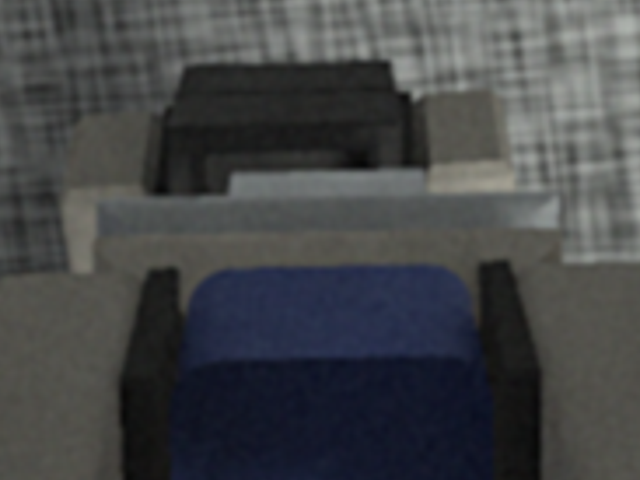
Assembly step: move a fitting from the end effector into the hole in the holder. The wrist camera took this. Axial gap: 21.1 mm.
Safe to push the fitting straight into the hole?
No. Shift the fitting 3.7 mm left and 4.7 mm to the far side. Then push it straight in.
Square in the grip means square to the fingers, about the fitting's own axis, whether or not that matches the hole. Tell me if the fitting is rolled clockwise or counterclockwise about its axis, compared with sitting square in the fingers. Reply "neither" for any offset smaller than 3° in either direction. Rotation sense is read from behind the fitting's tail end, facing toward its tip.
neither
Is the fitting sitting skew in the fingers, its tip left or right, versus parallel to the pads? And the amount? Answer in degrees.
0.0°
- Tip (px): [328, 219]
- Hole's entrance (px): [286, 200]
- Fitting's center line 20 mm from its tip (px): [330, 301]
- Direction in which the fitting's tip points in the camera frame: [-0.04, -0.20, 0.98]
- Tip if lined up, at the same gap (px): [282, 273]
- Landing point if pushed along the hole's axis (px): [327, 151]
